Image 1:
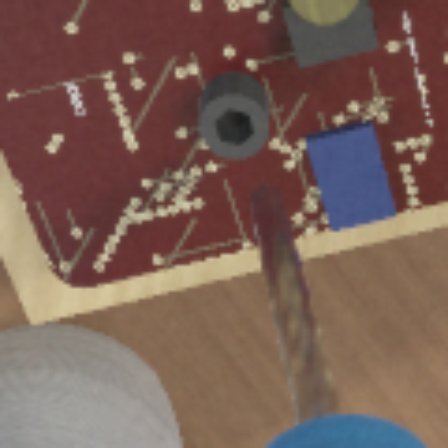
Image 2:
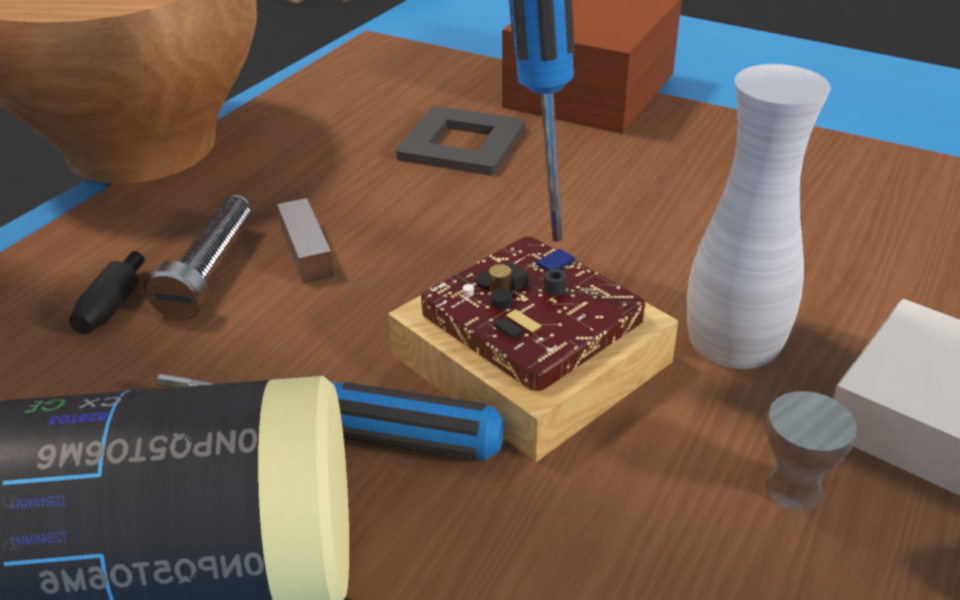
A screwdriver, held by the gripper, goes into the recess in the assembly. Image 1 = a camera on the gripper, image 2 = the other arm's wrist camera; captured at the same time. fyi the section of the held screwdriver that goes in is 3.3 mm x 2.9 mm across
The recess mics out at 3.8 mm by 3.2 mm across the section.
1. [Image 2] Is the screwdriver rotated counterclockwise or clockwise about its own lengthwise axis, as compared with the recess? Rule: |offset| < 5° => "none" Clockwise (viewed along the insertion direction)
clockwise
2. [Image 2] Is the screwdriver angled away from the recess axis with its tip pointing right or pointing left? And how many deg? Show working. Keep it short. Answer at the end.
Tip at (557,239)
50 mm back along its center line: (545,70)
If it were straight, that would be at (564,73)
The difference has a component of 18.9 px left
At about 3.97 px/mm, that's 18.9 / 3.97 = 4.8 mm
Its rear end leans asin(4.8 / 50) = 6° that way, so its tip points right
So: right, 6°
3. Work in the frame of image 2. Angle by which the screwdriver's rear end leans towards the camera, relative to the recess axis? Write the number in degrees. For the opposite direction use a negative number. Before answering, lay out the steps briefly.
Tip at (557,239)
50 mm back along its center line: (545,70)
If it were straight, that would be at (564,73)
The difference has a component of 4.4 px farther from the camera
At about 1.68 px/mm, that's 4.4 / 1.68 = 2.6 mm
Its rear end leans asin(2.6 / 50) = 3° that way, so its tip points closer to the camera
So: -3
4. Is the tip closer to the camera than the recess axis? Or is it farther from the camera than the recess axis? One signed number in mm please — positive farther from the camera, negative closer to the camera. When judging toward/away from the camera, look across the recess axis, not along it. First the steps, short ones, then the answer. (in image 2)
Image 2: tip at (557,239), recess at (555,275)
Image 1: tip at (265,199), recess at (234,127)
Let g be the gap along the axis, d the offset away from image 2's camera, and s the offset to the right in image 2
s ≈ 0.2 mm
In image 2 it looks 10.2 mm out along the axis: 0.81 g + 0.59 d = 10.2
In image 1 it looks 2.8 mm across the axis (right is positive): 0.86 d - 0.51 s = 2.8
Solving: g = 10.1 mm, d = 3.4 mm
So: 3.4
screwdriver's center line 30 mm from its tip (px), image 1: (307,369)
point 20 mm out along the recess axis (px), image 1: (233,234)
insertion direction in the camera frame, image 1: [-0.09, -0.64, 0.76]
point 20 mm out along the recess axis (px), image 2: (557,216)
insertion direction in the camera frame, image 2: [0.02, 0.80, 0.60]
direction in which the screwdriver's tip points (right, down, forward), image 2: [0.11, 0.83, 0.55]
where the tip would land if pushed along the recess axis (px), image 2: (556,268)
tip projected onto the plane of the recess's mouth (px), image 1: (264,147)
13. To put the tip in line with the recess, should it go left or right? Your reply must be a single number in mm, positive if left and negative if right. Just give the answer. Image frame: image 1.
2.8
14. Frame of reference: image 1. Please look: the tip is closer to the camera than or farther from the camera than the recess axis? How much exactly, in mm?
farther, 1.9 mm
